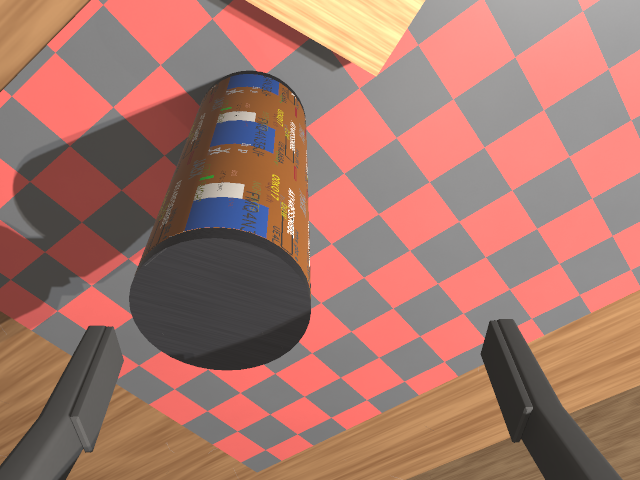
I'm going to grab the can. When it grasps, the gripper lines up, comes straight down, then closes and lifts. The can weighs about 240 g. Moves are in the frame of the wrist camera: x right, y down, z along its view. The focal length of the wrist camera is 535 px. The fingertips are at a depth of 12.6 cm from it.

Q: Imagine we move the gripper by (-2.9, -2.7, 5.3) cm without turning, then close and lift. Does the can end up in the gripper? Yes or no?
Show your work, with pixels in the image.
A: Open fingertips: (90, 231) and (349, 229)
Their height above the table: 10.3 cm
Way in: clear.
The fingers overlap it by 3.1 cm from their tips.
Width at the pads: 5.2 cm
Once gripped, the pads press on it about 5° from head-on.
Weight: about 240 g
Center of mass: (241, 193), 0.7 cm horizontally from the middle of where it's gripped
The pads can hold that.
Answer: Yes
